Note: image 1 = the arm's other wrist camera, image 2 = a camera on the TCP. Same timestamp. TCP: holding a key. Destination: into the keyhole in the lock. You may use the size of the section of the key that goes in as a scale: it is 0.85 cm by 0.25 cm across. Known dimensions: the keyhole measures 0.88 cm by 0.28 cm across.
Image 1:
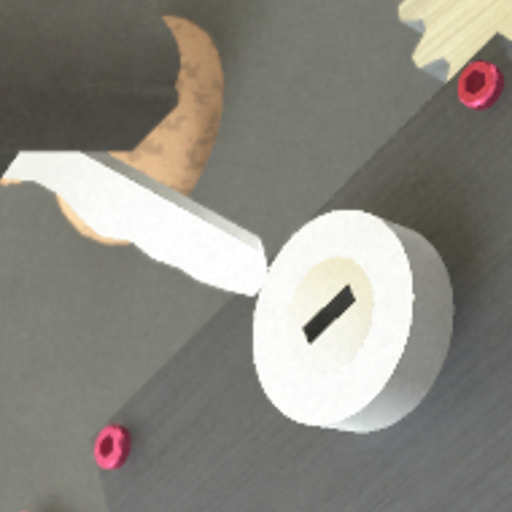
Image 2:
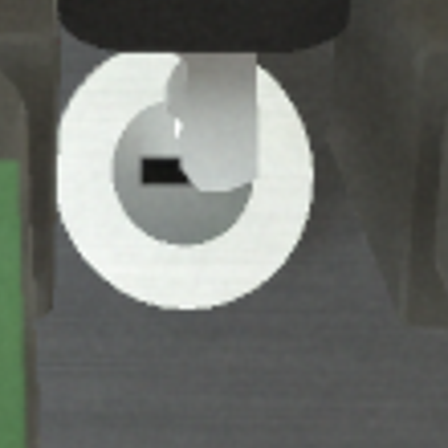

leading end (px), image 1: [260, 281]
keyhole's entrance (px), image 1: [328, 314]
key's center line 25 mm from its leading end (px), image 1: [58, 172]
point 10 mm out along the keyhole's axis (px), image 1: [269, 298]
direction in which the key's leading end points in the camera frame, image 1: [0.77, 0.50, 0.39]
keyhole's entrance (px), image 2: [182, 171]
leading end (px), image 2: [212, 178]
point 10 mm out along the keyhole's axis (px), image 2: [190, 178]
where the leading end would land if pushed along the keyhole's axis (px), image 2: [201, 169]
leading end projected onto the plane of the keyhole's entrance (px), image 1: [338, 303]
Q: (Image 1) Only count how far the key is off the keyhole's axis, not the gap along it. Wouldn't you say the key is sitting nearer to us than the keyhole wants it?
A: Yes
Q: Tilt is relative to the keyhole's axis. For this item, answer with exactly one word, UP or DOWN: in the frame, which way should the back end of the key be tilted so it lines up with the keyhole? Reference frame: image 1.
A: DOWN
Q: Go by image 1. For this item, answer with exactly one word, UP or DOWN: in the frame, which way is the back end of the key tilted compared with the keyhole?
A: UP
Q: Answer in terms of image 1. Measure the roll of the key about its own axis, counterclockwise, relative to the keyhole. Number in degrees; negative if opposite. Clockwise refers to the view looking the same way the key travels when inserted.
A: -1
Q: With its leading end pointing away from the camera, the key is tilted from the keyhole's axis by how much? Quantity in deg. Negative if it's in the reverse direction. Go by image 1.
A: -24
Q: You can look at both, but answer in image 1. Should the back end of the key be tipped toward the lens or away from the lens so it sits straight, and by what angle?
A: Toward the lens, 24°
